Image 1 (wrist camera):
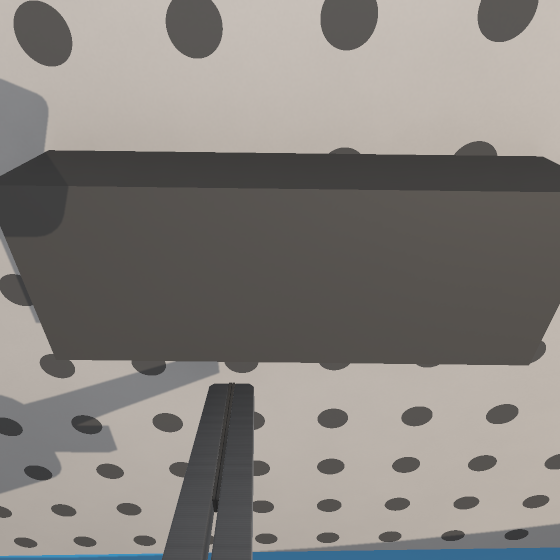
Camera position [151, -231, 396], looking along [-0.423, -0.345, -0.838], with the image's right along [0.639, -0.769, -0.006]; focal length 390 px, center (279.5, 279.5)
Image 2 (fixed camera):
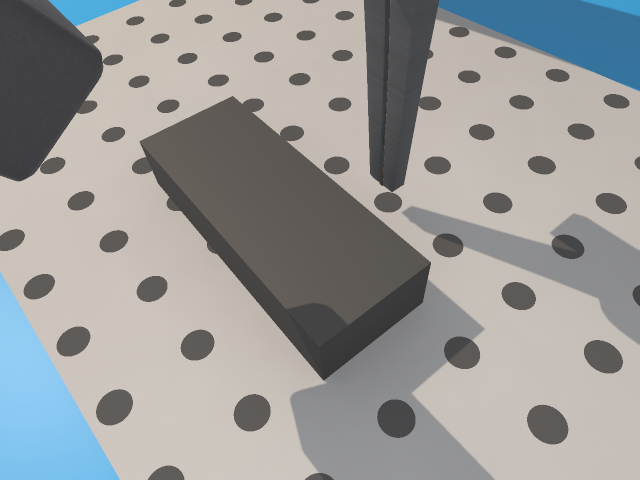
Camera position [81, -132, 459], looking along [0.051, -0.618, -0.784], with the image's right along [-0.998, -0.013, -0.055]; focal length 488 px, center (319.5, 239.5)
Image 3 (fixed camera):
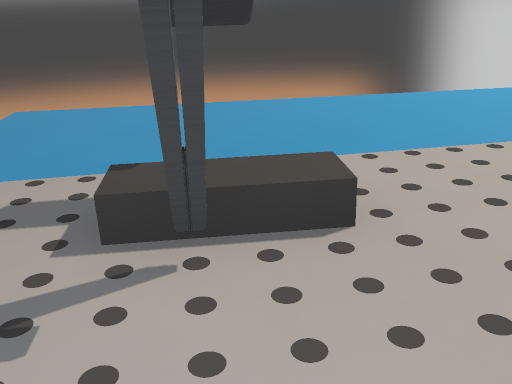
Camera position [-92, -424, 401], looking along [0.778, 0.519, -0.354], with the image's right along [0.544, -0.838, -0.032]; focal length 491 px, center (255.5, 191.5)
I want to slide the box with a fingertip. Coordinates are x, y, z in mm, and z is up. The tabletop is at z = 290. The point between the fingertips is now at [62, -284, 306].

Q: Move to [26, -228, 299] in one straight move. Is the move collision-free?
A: Yes.
